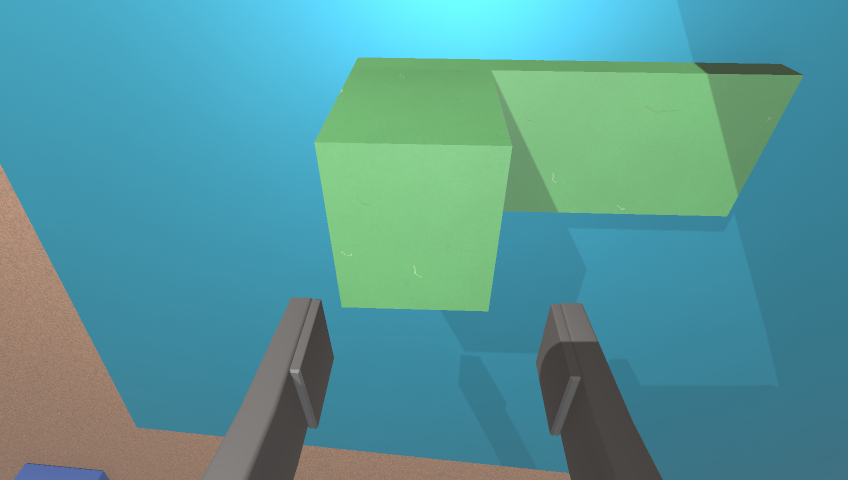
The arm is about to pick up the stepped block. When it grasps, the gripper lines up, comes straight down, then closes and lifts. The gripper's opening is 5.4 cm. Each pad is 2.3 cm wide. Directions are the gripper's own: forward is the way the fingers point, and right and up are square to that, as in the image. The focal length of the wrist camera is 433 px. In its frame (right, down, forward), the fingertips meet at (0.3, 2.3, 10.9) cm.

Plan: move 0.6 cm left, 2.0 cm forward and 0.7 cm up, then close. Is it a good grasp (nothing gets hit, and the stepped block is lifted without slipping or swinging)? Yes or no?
Yes

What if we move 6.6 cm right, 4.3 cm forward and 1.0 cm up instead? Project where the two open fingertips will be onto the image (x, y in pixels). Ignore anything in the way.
(561, 204) and (736, 206)

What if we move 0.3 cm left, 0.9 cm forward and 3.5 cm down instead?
(341, 379) and (510, 383)

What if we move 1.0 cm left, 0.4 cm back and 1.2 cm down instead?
(294, 368) and (498, 373)

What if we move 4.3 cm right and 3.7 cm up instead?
(516, 210) and (796, 214)
